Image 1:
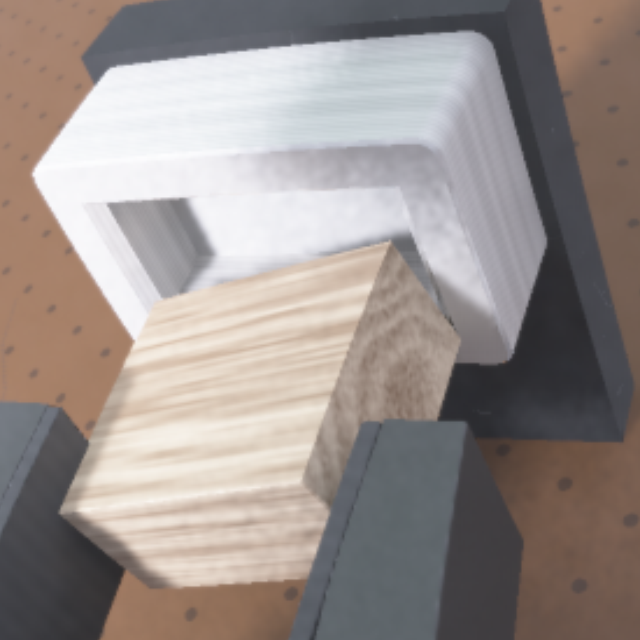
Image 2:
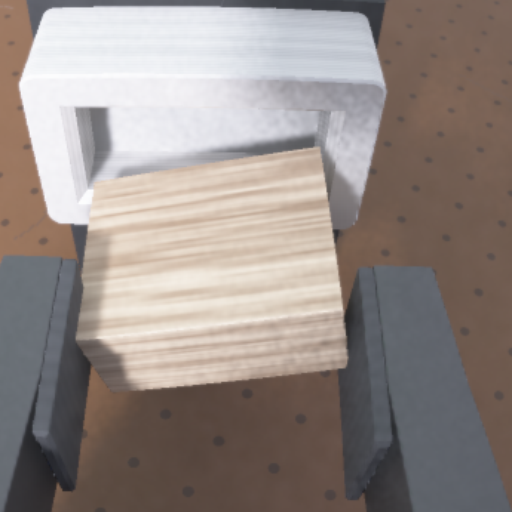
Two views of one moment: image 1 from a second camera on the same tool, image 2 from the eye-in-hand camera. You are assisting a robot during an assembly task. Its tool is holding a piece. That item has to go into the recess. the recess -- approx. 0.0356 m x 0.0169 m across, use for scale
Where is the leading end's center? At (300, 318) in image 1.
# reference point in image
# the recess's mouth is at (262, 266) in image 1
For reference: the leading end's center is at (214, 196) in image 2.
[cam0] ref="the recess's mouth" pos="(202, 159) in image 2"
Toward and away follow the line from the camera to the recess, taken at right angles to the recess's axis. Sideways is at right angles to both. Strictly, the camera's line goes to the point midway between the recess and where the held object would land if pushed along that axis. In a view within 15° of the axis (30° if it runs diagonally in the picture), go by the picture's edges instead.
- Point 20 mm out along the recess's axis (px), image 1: (188, 423)
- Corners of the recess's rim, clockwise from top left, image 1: (98, 214), (388, 199), (438, 322), (164, 322)
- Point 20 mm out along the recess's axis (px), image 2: (197, 270)
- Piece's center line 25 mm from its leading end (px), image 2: (216, 338)
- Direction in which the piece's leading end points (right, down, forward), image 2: [0.01, -0.78, 0.62]
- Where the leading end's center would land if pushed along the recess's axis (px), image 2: (214, 193)
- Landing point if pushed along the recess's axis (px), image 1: (302, 314)
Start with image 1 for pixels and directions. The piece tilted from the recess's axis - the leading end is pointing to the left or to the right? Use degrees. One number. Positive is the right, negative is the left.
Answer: -1
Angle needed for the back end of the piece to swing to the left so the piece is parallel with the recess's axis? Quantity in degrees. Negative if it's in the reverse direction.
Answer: 1
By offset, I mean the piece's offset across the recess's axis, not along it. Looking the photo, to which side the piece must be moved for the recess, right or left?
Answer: Left
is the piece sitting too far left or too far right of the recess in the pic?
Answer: too far right
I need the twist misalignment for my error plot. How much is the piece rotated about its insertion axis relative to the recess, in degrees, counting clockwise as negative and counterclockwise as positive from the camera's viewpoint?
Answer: 13°
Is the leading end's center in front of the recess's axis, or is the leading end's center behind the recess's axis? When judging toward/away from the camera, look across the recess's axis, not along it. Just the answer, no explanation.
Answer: Behind
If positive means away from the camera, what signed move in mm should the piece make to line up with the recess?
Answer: -4.3 mm
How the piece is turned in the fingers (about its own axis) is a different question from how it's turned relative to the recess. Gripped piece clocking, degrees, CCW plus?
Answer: +13°
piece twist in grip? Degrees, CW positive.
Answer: -13°
